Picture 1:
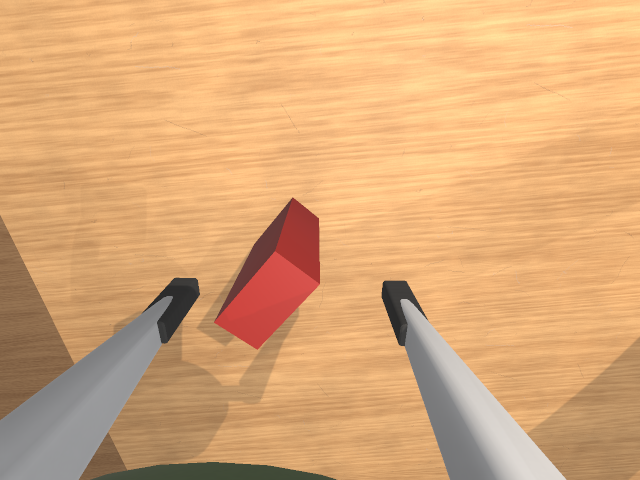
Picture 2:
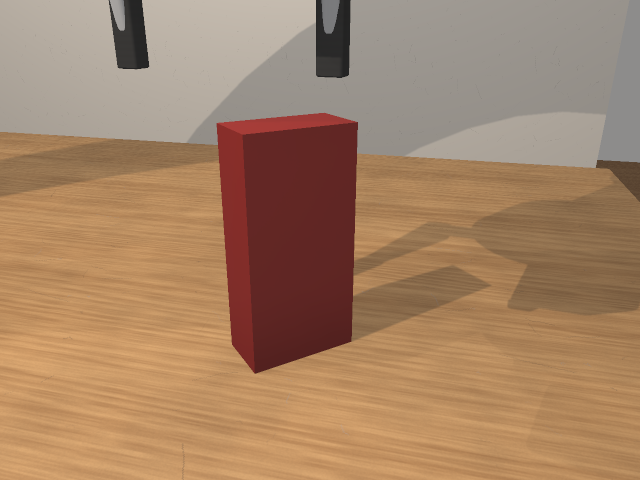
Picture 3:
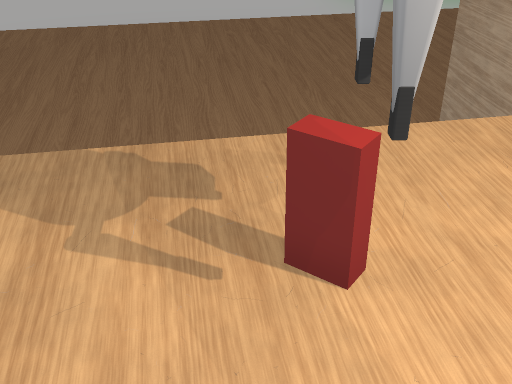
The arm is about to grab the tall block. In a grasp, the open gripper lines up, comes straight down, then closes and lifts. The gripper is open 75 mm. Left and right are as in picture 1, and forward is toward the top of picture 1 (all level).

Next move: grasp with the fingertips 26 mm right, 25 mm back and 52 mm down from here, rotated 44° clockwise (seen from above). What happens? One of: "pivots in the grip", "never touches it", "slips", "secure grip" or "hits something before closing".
hits something before closing
